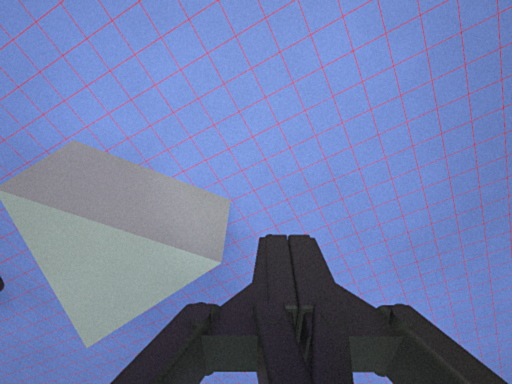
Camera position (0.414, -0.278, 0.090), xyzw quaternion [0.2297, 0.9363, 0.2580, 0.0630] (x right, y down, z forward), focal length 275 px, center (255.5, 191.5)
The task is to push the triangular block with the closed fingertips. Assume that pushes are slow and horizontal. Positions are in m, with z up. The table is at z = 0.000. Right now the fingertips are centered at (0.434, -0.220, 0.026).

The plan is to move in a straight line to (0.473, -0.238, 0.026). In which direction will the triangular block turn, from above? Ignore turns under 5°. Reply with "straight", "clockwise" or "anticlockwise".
anticlockwise
